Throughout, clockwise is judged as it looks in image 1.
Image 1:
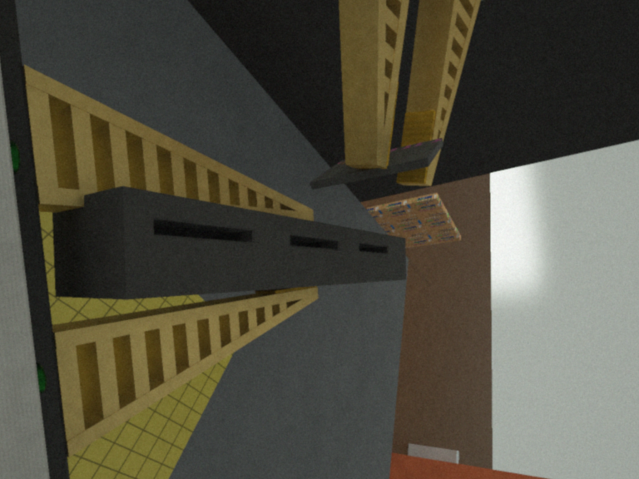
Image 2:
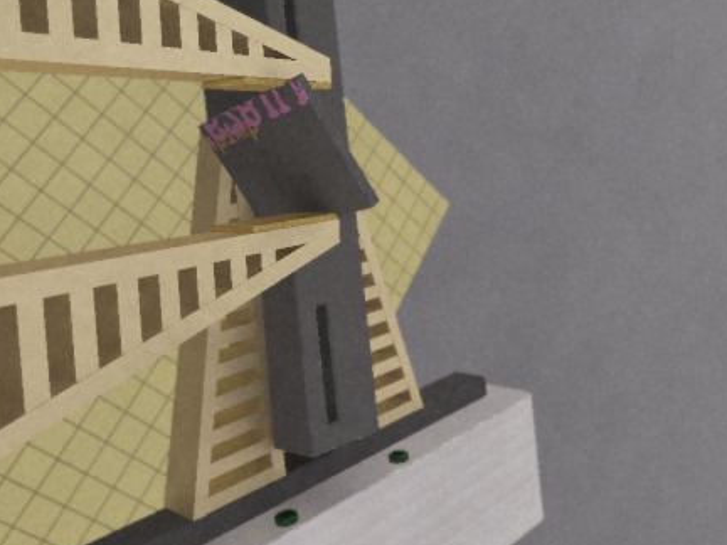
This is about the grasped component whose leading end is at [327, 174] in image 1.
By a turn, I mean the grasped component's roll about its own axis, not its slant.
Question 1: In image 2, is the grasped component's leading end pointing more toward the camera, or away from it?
away
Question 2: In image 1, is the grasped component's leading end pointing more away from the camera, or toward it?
away
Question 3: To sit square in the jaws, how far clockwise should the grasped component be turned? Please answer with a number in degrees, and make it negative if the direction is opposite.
28
